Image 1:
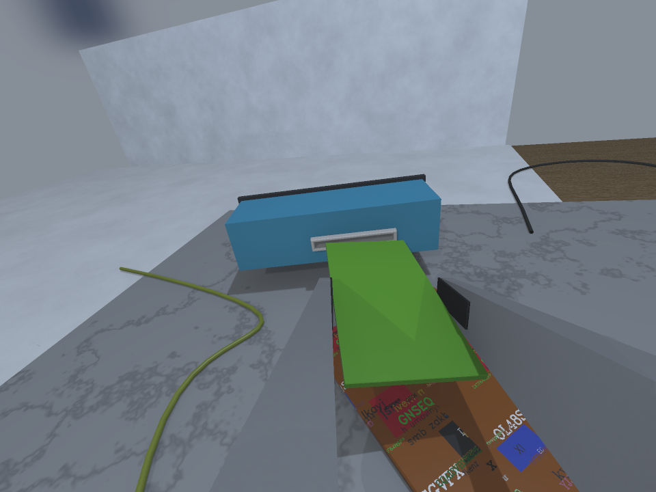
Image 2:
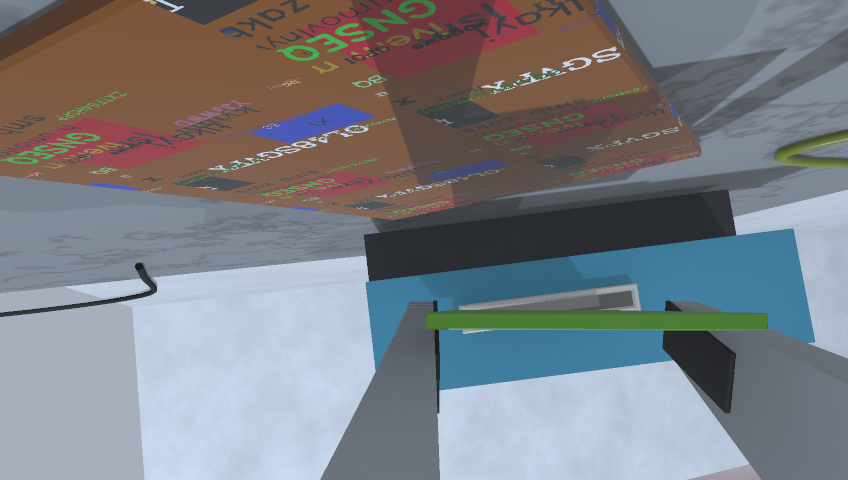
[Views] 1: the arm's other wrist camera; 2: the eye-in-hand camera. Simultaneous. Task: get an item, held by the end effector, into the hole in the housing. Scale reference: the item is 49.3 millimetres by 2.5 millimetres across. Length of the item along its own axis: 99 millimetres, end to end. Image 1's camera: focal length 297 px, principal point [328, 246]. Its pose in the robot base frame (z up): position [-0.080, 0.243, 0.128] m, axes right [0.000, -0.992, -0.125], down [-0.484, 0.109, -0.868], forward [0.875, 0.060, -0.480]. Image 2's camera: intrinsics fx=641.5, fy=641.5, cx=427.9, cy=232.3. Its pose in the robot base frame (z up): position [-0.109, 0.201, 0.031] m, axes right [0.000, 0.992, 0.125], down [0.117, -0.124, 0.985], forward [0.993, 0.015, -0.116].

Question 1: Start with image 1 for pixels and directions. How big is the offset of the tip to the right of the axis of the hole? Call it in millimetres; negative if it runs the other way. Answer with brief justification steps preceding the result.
Tip at [364, 243], hole at [353, 241]
Gap along the axis ≈ 5.3 mm
Pushed straight in, it lands at [363, 239]
Its miss has a component of 10.3 px right
Scale that way ≈ 1.56 px/mm
Offset = 10.3 / 1.56 = 6.6 mm
Answer: 6.6
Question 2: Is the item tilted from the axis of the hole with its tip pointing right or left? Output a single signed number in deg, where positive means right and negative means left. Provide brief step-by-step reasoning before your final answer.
Tip at [364, 243]
50 mm back along its center line: [383, 292]
If it were straight, that would be at [376, 292]
The difference has a component of 7.3 px right
At about 2.1 px/mm, that's 7.3 / 2.1 = 3.5 mm
Its tail end leans asin(3.5 / 50) = 4° that way, so its tip points left
Answer: -4
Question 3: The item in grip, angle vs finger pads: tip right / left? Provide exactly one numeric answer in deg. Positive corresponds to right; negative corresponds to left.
-4
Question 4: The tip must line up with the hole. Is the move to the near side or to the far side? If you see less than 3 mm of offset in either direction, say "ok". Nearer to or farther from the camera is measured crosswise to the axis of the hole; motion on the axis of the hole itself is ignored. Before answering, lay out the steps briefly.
Tip at [364, 243], hole at [353, 241]
Gap along the axis ≈ 5.3 mm
Pushed straight in, it lands at [363, 239]
Its miss has a component of 0.5 px to the near side
Scale that way ≈ 1.36 px/mm
Offset = 0.5 / 1.36 = 0.4 mm
Answer: ok
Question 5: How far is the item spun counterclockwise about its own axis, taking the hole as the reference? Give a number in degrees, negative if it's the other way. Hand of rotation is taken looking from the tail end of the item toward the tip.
-7
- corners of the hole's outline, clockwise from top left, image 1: [314, 242], [393, 234], [393, 240], [315, 249]
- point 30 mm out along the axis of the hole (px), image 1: [358, 266]
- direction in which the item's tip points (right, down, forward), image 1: [-0.07, -0.48, 0.87]
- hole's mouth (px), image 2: [550, 308]
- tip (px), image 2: [532, 314]
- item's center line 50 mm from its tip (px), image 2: [552, 316]
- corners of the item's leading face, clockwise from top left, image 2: [450, 310], [616, 310], [616, 318], [450, 318]
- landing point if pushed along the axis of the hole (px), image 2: [529, 314]
